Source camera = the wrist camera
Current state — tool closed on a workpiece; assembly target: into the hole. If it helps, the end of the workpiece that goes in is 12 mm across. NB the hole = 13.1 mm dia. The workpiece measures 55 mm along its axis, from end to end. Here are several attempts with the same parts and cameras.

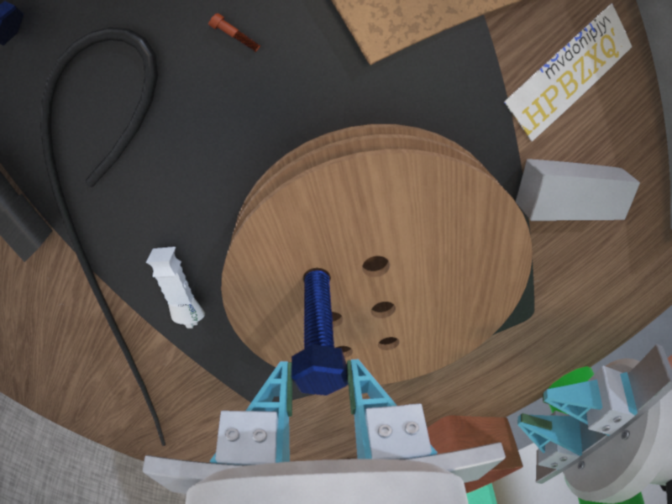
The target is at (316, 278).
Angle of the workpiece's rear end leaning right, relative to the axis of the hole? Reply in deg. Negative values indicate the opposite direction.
0.0

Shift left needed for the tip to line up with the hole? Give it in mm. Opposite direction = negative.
0

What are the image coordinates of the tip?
(316, 279)

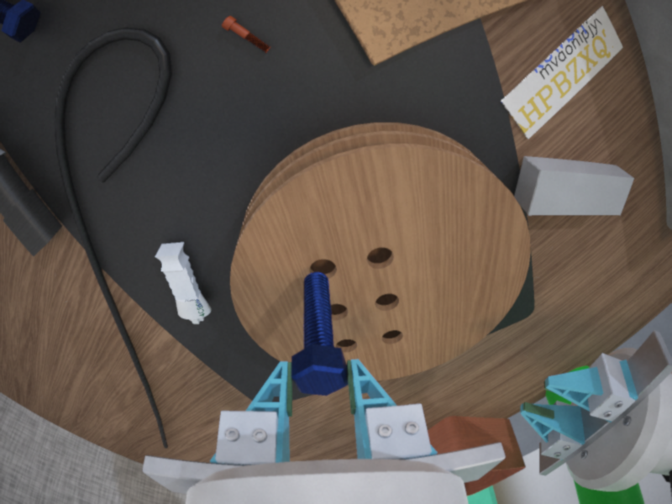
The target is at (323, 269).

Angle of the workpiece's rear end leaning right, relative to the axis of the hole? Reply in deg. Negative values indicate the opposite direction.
0.3

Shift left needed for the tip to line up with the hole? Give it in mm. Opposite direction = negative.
-3

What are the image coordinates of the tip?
(316, 281)

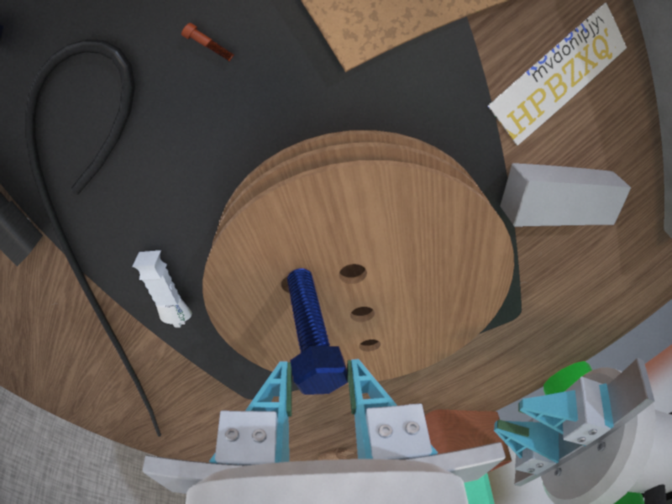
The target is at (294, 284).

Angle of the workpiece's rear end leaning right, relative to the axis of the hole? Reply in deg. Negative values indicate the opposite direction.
9.2

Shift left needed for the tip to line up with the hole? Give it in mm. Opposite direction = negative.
2

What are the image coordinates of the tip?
(299, 277)

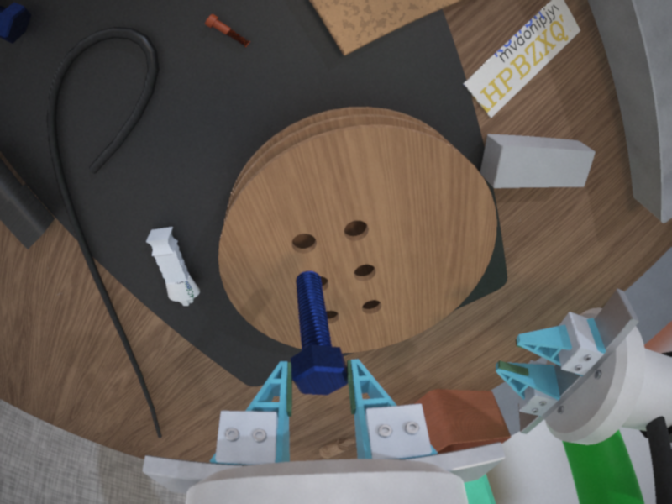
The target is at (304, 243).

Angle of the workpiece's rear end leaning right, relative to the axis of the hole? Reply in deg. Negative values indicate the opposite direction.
0.4

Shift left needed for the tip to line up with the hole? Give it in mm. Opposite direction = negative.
0

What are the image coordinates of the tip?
(308, 279)

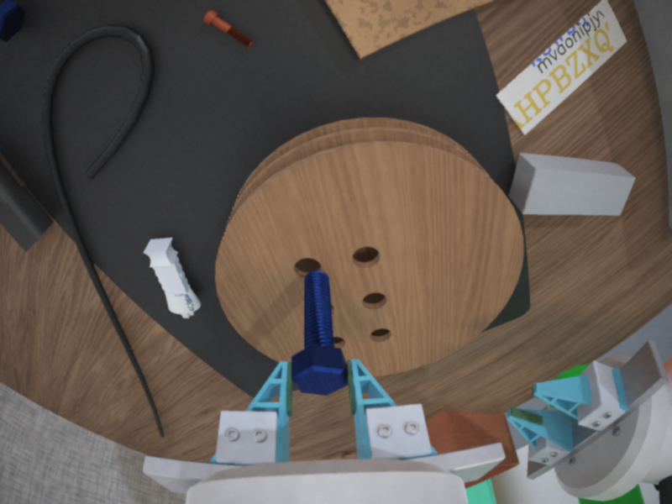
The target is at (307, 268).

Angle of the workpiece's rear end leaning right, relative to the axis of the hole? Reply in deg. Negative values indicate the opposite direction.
0.8

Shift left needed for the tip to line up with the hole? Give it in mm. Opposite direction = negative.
4

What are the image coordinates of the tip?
(316, 279)

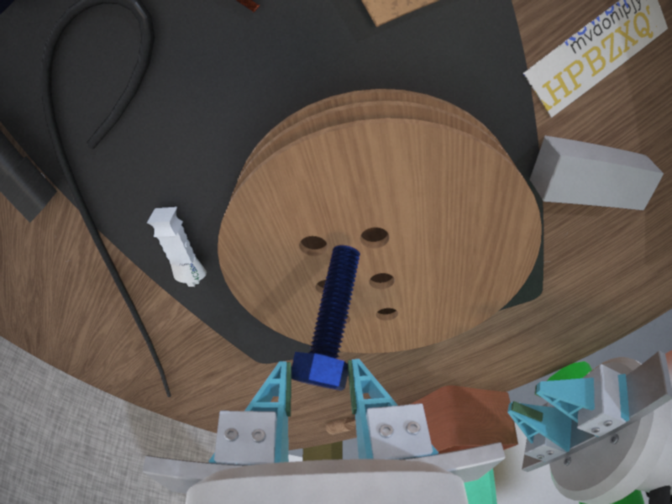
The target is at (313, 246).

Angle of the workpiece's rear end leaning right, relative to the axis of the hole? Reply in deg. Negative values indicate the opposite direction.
-10.2

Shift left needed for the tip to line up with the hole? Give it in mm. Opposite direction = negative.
14

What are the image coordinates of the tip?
(346, 251)
